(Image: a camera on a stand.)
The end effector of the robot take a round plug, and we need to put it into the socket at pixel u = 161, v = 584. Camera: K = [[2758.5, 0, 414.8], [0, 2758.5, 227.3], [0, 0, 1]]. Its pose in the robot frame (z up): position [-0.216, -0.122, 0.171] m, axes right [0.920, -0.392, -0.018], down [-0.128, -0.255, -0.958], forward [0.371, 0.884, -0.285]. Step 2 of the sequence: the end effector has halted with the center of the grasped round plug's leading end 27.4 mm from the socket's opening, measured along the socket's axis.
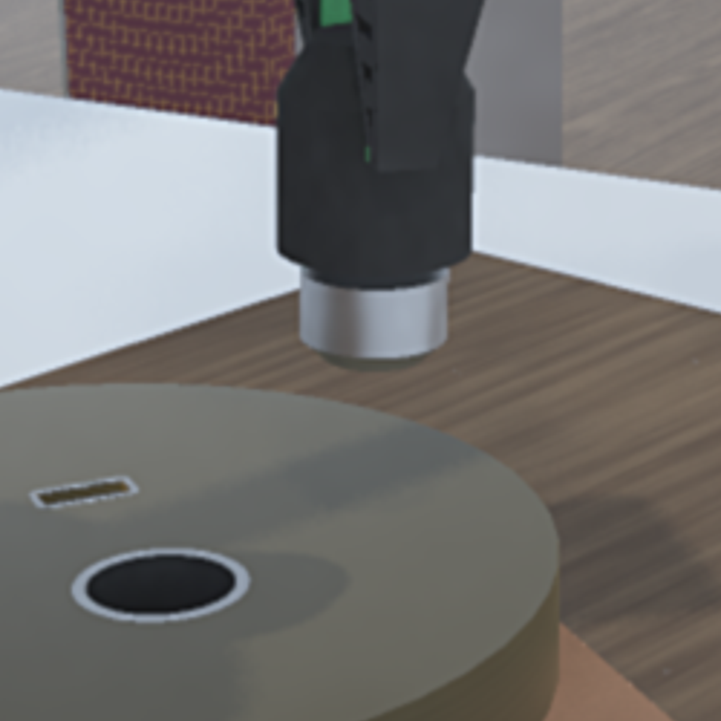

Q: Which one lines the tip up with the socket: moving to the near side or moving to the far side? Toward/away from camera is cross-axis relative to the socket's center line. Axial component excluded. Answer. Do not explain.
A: Near side
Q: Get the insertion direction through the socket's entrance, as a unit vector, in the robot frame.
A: [0.00, 0.00, -1.00]
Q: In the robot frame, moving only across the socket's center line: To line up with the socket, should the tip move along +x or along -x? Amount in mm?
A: -x, 28 mm
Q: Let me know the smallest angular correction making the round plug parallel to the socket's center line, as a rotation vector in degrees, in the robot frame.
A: [0, -2, 0]
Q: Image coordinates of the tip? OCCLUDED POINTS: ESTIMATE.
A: (373, 355)
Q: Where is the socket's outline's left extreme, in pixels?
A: (84, 587)
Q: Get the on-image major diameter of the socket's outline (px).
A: 152 px
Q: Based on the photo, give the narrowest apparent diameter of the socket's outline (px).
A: 61 px
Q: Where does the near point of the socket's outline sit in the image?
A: (159, 616)
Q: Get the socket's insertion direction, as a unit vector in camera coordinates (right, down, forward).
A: [0.02, 0.96, 0.29]
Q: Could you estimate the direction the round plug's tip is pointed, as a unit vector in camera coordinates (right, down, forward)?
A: [-0.01, 0.96, 0.27]
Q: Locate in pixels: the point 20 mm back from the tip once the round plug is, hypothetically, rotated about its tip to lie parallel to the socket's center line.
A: (369, 201)
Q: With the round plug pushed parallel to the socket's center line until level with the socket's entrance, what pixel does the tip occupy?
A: (378, 557)
